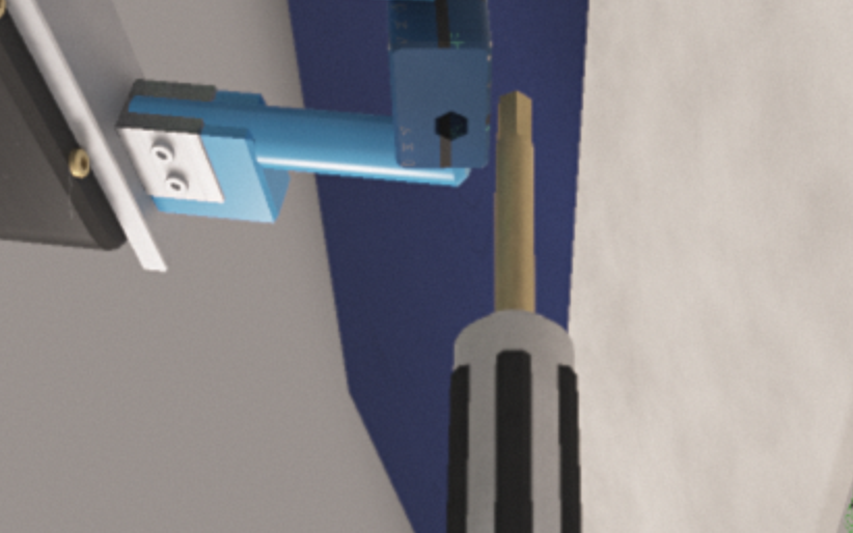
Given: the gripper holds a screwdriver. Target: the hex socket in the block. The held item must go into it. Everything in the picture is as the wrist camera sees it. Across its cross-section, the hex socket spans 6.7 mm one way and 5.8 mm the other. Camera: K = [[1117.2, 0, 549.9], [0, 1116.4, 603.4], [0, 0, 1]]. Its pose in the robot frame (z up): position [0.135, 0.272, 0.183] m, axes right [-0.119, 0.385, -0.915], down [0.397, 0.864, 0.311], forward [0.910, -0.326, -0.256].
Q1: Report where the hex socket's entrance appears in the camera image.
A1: (451, 126)
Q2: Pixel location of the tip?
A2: (514, 103)
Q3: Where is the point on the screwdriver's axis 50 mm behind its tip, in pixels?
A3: (514, 346)
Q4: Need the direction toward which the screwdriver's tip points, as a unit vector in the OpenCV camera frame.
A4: [-0.01, -0.92, 0.40]
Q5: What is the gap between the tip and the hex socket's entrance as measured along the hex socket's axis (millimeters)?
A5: 1 mm
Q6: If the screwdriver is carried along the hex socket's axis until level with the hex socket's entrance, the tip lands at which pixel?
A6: (513, 98)
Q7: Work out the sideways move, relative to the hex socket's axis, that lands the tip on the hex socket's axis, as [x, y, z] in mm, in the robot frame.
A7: [6.2, -3.1, 9.8]
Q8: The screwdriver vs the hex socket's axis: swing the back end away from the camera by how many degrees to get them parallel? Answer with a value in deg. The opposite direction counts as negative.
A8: 0
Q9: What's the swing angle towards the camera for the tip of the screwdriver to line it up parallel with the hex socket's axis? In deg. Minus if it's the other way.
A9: 0
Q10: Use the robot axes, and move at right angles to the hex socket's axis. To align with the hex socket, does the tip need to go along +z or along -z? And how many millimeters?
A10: +z, 10 mm
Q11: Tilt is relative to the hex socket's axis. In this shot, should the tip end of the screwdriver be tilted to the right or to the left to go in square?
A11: It should be tilted to the left.
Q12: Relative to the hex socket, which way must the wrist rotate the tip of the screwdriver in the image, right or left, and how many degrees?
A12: Left, 4 degrees
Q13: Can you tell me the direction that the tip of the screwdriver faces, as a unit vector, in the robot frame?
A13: [0.00, -0.93, -0.38]
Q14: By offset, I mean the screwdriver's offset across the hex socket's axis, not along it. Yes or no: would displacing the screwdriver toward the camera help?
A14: No
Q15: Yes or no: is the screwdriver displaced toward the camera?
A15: Yes
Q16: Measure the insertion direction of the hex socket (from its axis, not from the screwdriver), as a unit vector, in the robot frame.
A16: [0.00, -0.95, -0.30]
